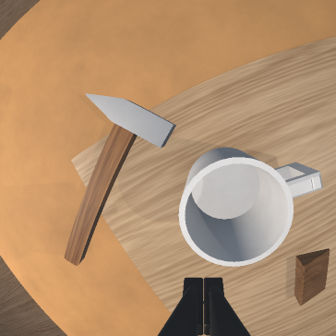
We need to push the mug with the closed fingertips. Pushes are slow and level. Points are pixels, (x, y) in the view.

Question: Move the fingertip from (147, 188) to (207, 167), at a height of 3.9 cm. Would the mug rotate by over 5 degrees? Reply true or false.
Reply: true
